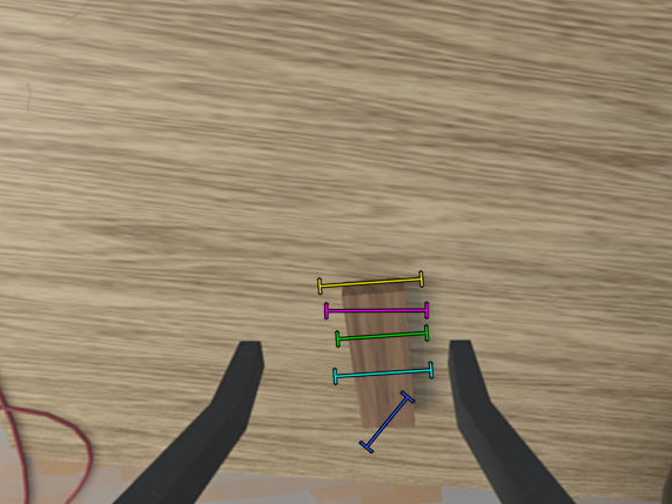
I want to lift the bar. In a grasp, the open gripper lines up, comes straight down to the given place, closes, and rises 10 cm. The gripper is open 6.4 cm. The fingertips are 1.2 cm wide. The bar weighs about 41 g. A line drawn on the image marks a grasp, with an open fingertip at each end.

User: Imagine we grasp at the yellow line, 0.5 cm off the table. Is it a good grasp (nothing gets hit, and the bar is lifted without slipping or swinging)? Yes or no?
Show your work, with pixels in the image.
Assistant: Open fingertips: (319, 286) and (421, 279)
Way in: clear.
The fingers overlap it by 1.0 cm from their tips.
Width at the pads: 3.8 cm
Once gripped, the pads press on it head-on.
Weight: about 41 g
Center of mass: (381, 358), 6.0 cm horizontally from the middle of where it's gripped
The pads can hold that.
Answer: Yes
